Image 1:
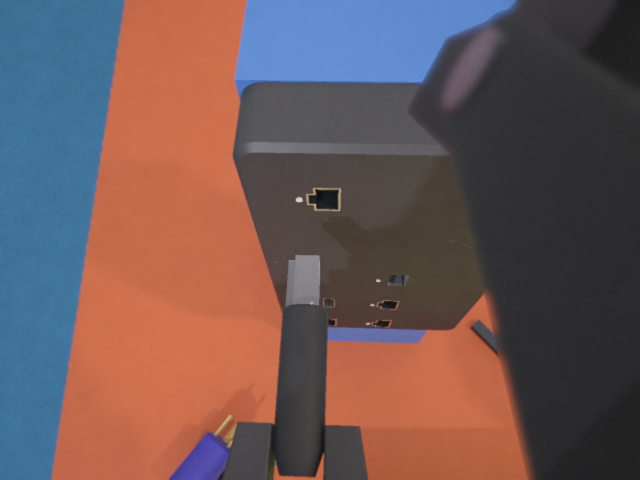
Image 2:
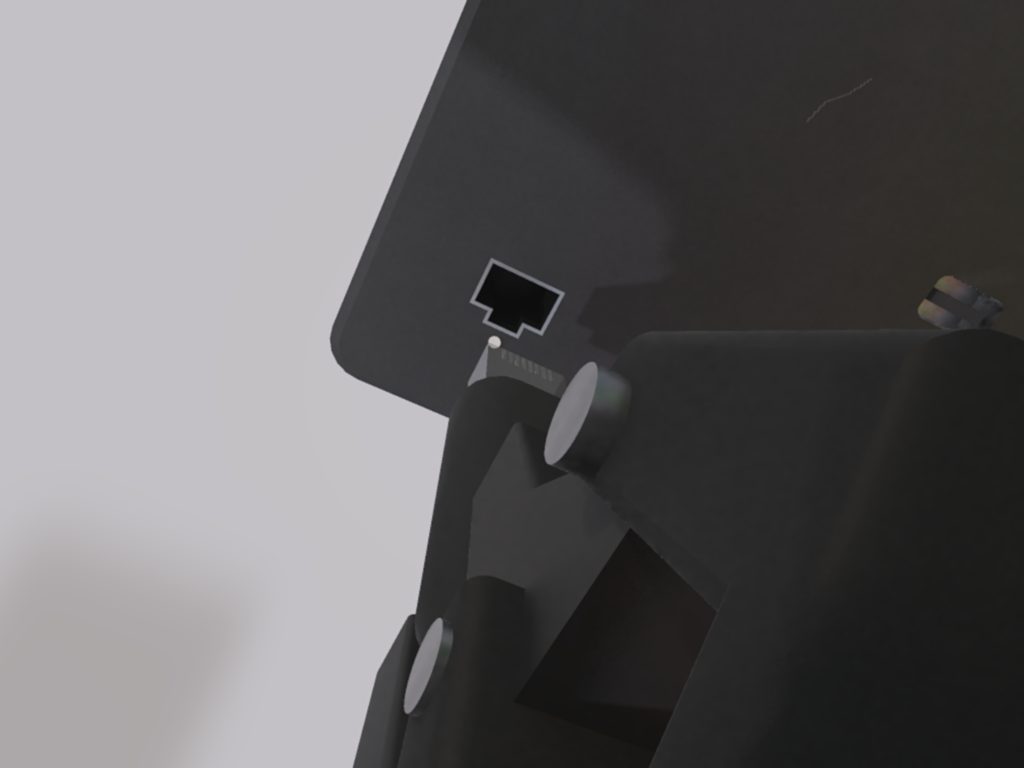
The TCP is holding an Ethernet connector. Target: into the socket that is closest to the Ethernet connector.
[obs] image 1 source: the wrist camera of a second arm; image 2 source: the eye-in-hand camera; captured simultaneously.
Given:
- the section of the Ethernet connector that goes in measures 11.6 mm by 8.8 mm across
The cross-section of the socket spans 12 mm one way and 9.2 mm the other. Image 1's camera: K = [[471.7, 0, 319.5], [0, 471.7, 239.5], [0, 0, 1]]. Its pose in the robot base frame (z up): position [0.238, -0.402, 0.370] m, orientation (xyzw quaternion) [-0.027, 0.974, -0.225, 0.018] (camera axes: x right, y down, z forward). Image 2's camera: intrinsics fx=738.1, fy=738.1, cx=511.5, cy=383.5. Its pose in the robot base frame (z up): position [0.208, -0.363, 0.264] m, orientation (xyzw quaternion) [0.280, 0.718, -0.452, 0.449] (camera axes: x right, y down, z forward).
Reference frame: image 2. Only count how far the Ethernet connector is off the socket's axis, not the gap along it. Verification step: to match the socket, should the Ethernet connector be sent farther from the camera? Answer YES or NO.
NO
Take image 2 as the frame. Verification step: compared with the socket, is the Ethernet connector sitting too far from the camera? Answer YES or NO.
YES
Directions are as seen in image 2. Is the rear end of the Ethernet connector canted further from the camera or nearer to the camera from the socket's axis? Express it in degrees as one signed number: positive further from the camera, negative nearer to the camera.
0
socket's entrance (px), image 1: [327, 199]
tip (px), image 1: [308, 263]
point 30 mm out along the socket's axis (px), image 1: [323, 293]
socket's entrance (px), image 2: [517, 297]
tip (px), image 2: [516, 378]
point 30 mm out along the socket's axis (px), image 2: [520, 372]
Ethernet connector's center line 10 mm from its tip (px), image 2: [516, 410]
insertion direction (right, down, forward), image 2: [-0.01, -0.42, 0.91]
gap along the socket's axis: 20.2 mm
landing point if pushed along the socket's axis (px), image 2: [514, 327]
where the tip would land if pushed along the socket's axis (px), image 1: [311, 202]
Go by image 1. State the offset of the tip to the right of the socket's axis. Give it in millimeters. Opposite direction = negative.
-4.7
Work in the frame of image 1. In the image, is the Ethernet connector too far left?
Yes
